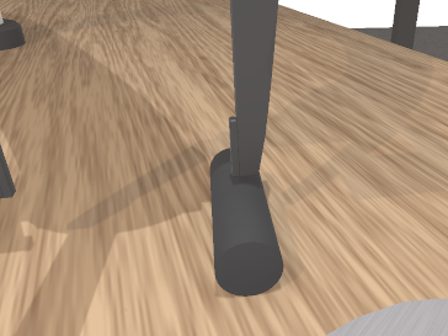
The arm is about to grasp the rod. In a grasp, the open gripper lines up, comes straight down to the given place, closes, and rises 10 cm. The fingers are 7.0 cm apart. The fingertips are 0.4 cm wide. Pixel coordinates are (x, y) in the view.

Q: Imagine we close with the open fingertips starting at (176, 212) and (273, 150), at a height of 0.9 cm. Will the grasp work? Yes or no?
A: No
